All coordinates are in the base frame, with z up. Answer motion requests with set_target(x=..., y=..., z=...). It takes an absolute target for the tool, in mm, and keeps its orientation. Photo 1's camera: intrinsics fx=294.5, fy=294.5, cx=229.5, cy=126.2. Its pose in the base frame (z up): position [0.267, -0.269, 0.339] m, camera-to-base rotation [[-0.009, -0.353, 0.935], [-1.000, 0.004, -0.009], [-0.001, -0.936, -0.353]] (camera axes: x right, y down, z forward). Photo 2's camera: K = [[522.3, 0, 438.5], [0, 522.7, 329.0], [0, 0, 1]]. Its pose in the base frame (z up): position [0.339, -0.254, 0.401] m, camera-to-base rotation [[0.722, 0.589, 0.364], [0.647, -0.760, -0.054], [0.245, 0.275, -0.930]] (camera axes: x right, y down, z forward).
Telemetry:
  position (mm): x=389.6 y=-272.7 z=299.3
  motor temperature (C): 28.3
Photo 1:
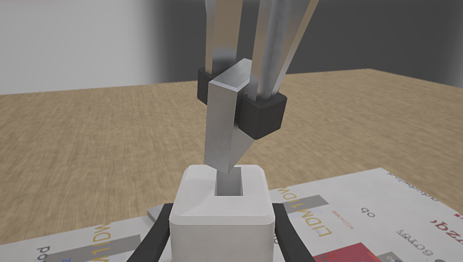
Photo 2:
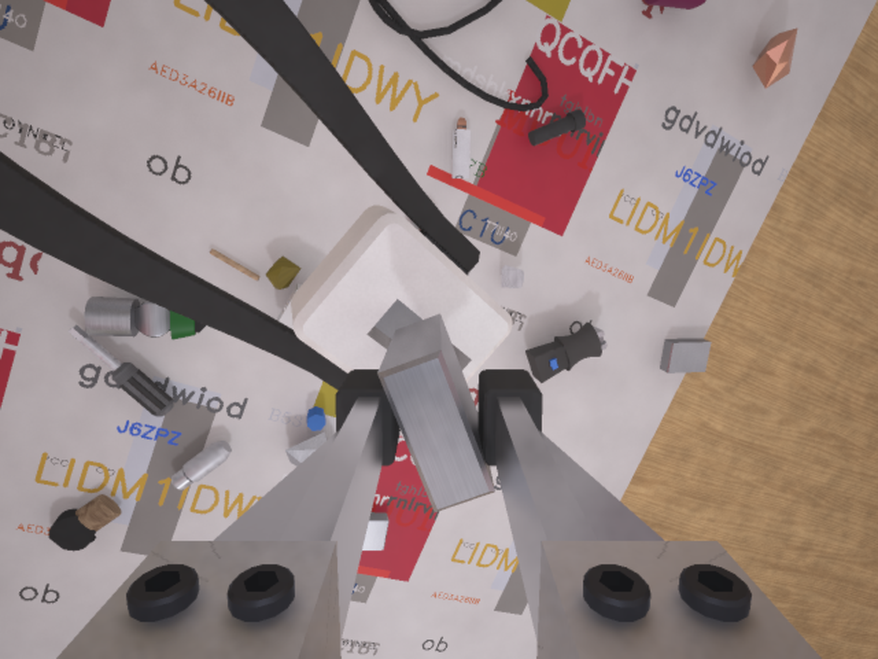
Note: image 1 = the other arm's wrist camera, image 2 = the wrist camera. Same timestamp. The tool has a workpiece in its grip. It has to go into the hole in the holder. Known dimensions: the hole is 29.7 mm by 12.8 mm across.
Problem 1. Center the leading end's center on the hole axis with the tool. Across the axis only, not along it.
set_target(x=387.4, y=-271.7, z=299.4)

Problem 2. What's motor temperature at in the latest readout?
28.3 C

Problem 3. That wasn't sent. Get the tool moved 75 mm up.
set_target(x=389.6, y=-272.7, z=374.3)
